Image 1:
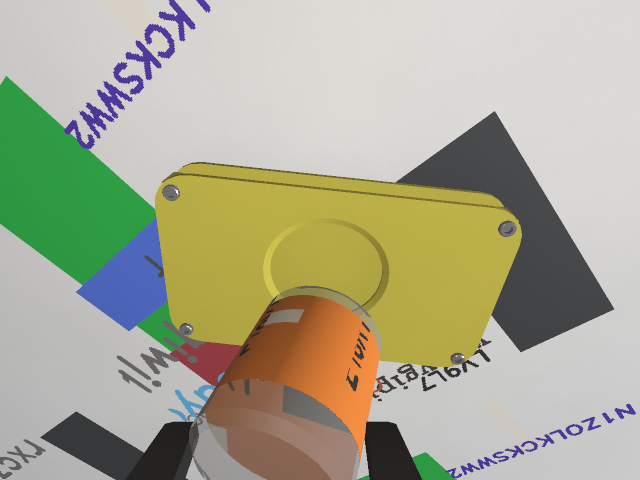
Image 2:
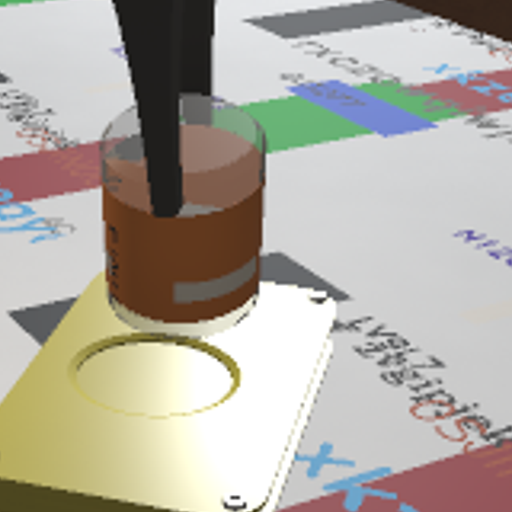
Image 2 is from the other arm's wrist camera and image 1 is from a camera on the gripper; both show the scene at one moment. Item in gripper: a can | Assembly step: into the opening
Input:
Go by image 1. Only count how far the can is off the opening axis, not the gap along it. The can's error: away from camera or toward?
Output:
Away from the camera.
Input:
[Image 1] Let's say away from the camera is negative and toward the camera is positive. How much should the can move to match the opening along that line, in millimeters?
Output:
+5.5 mm
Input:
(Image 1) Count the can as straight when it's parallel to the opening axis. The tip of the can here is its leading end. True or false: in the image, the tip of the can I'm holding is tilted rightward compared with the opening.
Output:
True
